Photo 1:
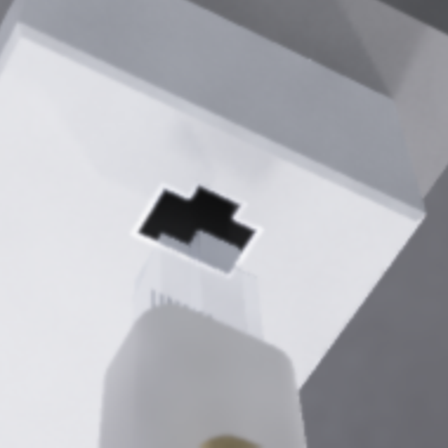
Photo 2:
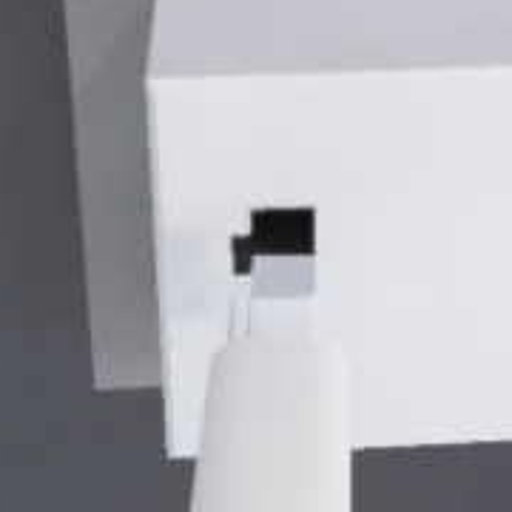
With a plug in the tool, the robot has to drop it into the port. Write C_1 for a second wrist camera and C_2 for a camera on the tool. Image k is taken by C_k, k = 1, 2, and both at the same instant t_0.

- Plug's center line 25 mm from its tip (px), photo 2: x=274, y=486
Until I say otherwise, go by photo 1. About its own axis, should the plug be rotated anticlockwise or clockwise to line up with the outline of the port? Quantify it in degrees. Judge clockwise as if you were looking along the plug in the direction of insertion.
0.0°
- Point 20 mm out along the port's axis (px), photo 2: x=289, y=382
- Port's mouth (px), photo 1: x=196, y=231
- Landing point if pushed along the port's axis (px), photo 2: x=283, y=253
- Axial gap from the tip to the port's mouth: 8 mm
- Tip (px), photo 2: x=285, y=299
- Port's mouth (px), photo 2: x=283, y=253
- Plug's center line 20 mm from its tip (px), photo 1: x=199, y=412
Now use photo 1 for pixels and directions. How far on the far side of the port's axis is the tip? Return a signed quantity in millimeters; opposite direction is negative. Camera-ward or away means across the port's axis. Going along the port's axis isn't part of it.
0
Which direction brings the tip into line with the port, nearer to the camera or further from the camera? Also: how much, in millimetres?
0 mm
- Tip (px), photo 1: x=195, y=277
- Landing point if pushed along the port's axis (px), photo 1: x=196, y=231
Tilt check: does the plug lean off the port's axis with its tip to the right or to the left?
Left
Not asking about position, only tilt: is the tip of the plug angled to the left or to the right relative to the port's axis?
Left
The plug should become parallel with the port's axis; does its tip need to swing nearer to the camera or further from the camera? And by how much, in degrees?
Nearer, 3.5°
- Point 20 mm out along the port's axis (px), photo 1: x=194, y=359
